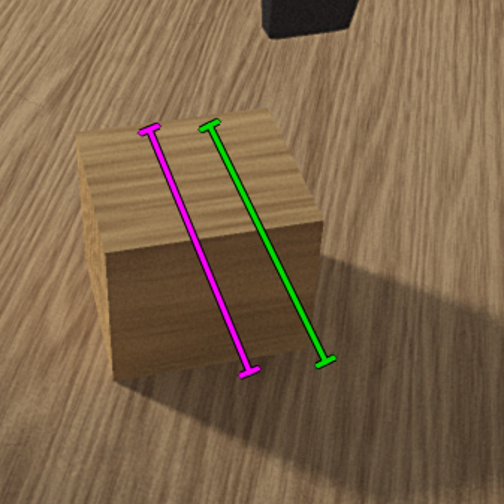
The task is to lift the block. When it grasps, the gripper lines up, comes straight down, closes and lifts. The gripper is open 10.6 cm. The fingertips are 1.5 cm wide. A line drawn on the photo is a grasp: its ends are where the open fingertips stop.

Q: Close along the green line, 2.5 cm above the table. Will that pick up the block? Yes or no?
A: Yes
